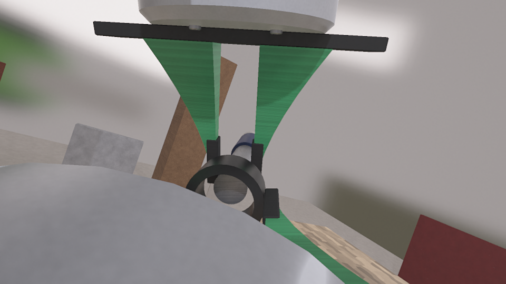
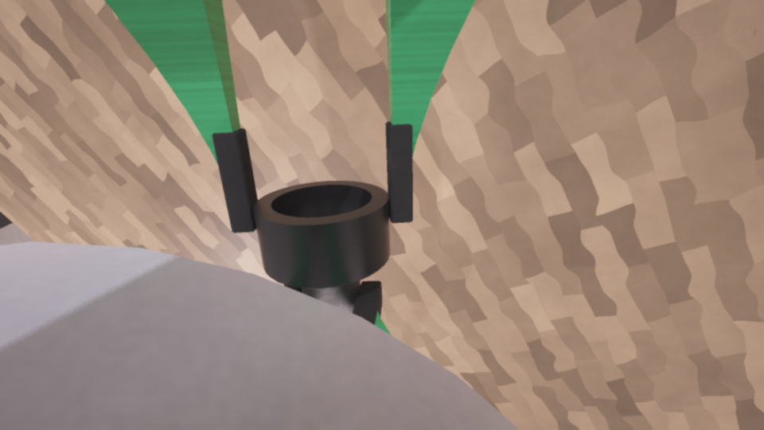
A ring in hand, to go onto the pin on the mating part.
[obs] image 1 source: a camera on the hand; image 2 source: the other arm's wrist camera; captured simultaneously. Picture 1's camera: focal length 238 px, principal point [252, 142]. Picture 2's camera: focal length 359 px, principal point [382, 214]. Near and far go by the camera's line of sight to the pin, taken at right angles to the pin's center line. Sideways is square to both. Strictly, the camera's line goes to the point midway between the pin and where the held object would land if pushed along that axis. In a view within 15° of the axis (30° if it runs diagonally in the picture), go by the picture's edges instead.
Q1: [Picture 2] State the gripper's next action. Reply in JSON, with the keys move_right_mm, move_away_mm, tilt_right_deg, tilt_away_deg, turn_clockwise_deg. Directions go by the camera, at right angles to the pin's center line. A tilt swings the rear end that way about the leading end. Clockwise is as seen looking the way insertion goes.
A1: {"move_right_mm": 0.0, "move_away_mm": 0.0, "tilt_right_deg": 0, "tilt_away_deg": 0, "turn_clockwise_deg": 0}
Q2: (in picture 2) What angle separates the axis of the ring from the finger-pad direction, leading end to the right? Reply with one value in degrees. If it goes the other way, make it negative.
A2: 0
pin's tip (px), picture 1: [230, 188]
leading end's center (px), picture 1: [230, 188]
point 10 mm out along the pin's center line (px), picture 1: [226, 196]
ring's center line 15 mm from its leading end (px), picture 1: [224, 201]
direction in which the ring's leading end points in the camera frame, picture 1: [0.08, -0.20, 0.98]
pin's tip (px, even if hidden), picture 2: [328, 255]
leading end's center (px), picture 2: [328, 254]
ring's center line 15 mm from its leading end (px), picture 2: [323, 207]
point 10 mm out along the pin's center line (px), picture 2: [325, 224]
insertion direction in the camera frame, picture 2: [0.04, 0.93, 0.37]
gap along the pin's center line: 0.3 mm
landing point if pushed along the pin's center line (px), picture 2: [328, 255]
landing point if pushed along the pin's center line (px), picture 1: [230, 188]
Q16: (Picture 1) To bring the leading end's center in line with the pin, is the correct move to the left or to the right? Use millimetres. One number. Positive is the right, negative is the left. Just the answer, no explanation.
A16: 0.0
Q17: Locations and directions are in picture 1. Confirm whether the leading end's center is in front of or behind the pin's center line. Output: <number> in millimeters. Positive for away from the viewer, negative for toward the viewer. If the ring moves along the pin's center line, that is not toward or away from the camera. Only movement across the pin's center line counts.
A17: 0.0
